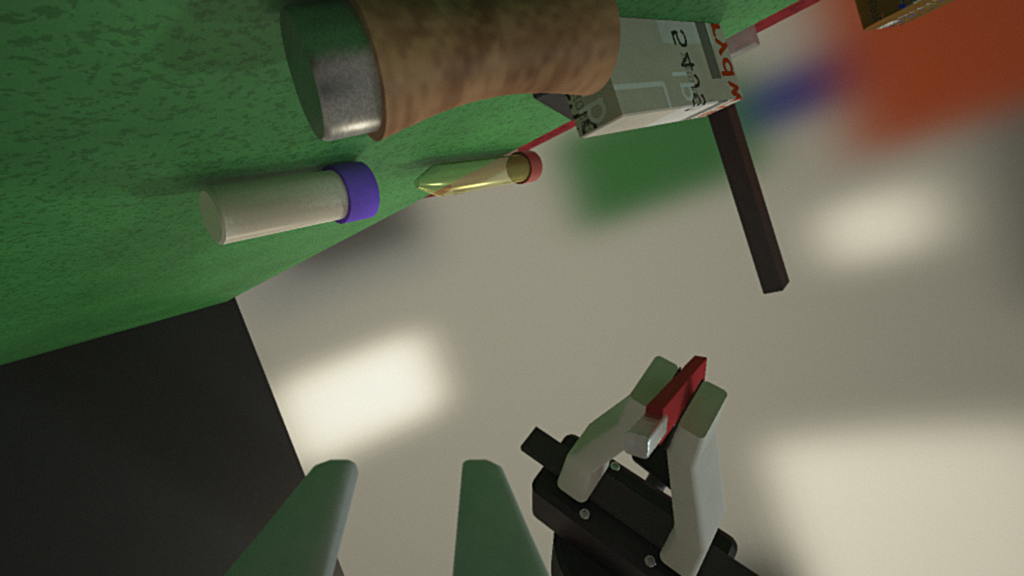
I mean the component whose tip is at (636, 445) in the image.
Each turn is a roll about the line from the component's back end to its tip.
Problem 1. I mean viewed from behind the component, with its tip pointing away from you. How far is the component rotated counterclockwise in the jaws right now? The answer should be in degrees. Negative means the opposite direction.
-19

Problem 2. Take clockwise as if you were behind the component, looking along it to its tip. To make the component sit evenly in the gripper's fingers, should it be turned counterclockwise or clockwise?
Counterclockwise
